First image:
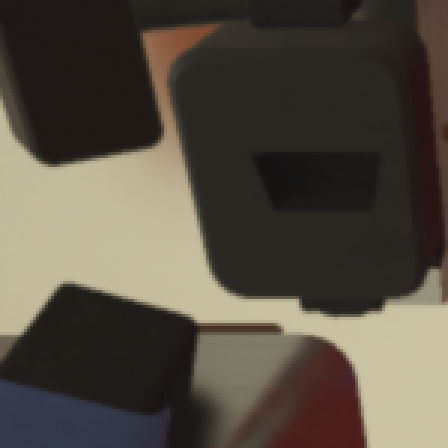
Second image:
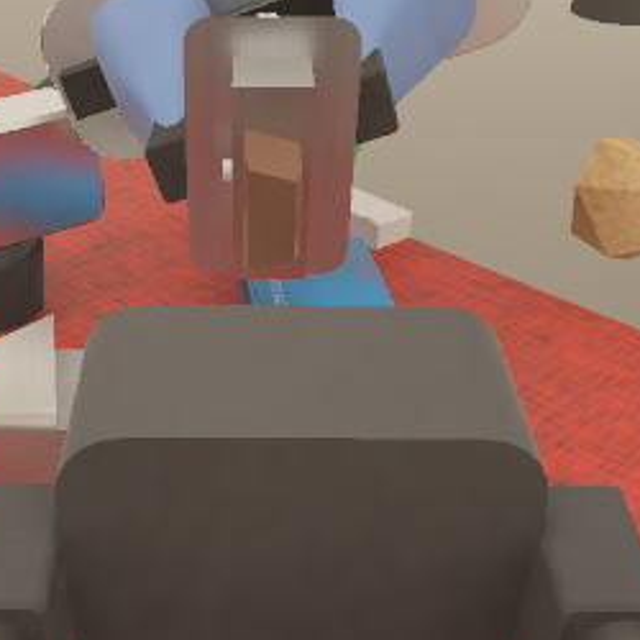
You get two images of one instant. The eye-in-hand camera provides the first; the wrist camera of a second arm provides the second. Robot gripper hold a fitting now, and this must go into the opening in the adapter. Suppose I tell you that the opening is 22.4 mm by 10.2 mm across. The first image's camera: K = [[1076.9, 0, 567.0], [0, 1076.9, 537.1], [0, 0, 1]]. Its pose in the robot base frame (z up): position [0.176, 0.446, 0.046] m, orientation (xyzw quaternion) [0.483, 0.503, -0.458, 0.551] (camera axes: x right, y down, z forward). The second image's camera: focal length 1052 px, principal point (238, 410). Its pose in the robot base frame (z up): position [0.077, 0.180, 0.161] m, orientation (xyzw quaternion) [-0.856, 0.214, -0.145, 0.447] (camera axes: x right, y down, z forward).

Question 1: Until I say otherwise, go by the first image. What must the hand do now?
It's lined up and straight, so slide it straight in.
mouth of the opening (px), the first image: (319, 183)
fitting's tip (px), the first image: (211, 351)
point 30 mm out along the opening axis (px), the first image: (275, 250)
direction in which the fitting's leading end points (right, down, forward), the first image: [0.03, -0.60, 0.80]
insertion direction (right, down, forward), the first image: [0.03, -0.59, 0.80]
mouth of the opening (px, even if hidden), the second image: (284, 471)
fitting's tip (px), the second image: (272, 221)
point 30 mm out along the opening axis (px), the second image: (277, 329)
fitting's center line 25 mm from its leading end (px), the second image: (270, 157)
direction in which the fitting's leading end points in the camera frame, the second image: [-0.01, 0.60, -0.80]
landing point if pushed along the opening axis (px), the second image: (283, 473)
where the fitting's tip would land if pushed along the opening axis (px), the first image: (321, 182)
